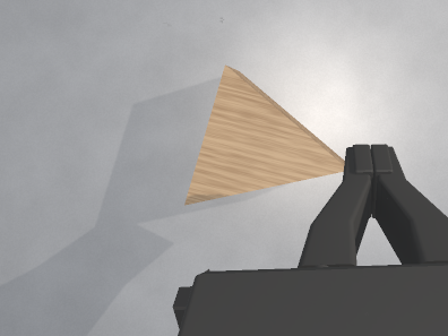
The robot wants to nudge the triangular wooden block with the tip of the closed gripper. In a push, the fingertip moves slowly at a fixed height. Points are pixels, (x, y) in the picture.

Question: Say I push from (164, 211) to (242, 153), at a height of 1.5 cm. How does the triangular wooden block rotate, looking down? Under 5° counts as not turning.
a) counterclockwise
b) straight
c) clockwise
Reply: a
